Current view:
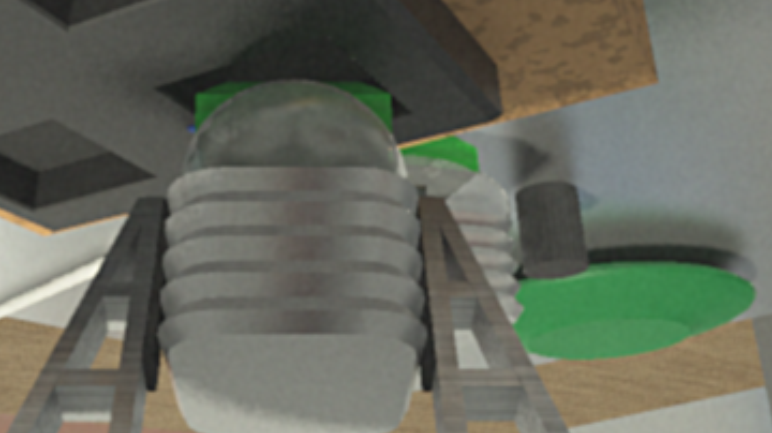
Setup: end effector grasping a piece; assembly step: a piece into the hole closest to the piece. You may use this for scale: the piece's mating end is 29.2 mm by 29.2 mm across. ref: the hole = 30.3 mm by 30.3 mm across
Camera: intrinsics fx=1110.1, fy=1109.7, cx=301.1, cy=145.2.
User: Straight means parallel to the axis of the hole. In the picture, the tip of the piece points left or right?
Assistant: right
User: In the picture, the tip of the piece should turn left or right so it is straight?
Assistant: left
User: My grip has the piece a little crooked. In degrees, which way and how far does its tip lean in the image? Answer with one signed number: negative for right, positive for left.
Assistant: -1.9°
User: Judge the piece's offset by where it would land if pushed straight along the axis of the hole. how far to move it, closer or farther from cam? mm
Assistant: closer, 2.0 mm
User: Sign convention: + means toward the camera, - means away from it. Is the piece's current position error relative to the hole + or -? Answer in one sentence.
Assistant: The error is -.
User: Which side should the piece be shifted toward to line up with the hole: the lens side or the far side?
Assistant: the lens side
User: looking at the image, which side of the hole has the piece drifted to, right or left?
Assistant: right
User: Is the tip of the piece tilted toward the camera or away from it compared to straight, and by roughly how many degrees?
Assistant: Away from the camera, 7.0°
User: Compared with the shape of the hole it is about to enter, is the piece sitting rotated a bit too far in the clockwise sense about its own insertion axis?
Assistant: Yes
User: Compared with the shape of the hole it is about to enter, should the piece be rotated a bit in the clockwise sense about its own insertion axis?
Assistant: No
